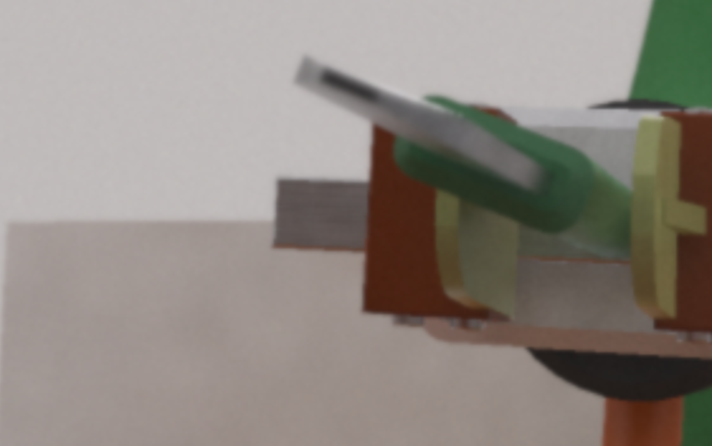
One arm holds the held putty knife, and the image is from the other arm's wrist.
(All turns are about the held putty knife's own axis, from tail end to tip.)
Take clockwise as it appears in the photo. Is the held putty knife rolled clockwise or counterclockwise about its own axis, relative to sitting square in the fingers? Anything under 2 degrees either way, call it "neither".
Clockwise
